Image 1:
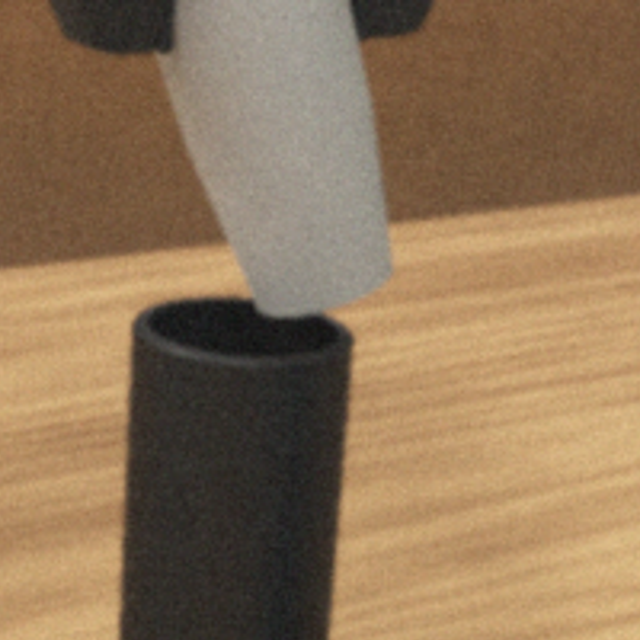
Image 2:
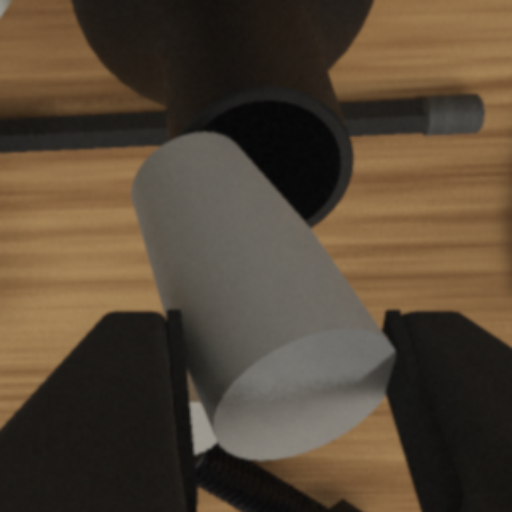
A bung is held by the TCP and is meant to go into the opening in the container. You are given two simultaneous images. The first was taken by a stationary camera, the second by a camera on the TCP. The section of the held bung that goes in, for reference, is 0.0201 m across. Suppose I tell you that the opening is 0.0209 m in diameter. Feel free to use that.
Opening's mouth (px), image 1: (243, 327)
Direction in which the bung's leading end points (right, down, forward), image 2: [-0.29, -0.70, 0.66]
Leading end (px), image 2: (188, 181)
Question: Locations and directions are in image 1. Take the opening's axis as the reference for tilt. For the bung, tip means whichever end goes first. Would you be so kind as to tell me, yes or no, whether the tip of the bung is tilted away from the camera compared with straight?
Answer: Yes
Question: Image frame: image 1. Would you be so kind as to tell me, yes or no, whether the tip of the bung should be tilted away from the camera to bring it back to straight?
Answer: No
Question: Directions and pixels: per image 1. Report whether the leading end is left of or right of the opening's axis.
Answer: Right
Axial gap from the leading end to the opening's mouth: 3.7 mm
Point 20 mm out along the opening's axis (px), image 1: (255, 142)
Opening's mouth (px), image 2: (262, 171)
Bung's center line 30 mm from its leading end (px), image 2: (279, 348)
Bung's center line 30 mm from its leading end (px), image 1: (249, 18)
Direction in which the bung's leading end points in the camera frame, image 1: [0.25, 0.84, 0.48]
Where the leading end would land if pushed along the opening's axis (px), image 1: (322, 319)
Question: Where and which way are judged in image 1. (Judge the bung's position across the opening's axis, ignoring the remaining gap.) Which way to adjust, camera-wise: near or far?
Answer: Near.
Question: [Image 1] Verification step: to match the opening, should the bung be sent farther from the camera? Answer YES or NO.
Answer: NO
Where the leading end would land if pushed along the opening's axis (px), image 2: (186, 166)
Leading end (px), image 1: (325, 287)
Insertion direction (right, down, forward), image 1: [-0.09, 0.89, 0.45]
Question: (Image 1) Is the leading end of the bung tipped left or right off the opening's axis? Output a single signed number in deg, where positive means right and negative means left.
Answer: 19.5
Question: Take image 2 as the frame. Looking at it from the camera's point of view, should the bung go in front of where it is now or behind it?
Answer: behind
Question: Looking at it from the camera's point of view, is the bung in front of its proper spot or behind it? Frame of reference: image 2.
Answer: front
